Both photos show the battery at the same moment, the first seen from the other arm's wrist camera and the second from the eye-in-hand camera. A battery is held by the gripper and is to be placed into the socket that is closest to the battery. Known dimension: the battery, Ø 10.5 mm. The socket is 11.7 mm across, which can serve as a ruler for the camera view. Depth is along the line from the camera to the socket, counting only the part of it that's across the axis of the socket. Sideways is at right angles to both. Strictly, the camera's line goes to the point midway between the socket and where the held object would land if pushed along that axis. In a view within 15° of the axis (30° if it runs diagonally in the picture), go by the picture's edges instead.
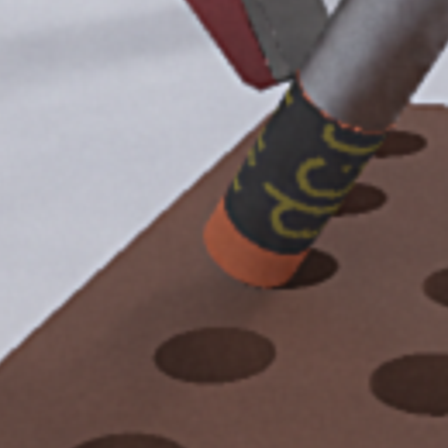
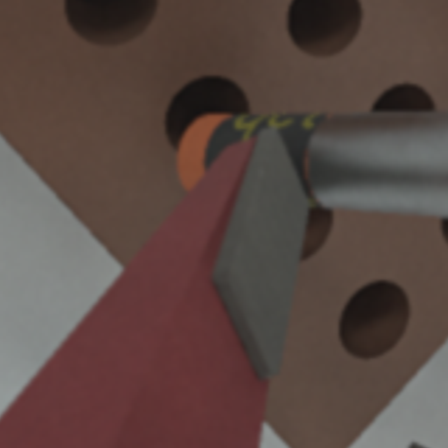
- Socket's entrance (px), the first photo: [284, 266]
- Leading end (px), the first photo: [247, 251]
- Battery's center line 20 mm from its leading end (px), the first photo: [334, 114]
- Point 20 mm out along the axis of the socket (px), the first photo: [278, 87]
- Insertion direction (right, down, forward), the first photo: [0.06, 0.91, 0.41]
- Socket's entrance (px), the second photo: [208, 117]
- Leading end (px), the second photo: [207, 156]
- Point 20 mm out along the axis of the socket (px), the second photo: [239, 172]
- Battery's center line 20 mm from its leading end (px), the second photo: [319, 159]
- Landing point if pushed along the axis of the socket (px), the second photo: [203, 149]
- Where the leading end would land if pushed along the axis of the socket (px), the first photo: [249, 275]
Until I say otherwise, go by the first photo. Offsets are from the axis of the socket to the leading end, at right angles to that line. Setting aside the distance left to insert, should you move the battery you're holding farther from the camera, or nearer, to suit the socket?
Farther
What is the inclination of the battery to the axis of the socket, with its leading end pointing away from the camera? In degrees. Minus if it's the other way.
+21
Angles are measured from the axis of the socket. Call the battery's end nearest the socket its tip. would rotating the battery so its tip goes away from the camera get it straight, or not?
no
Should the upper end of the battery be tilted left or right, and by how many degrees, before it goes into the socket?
Left, 27 degrees
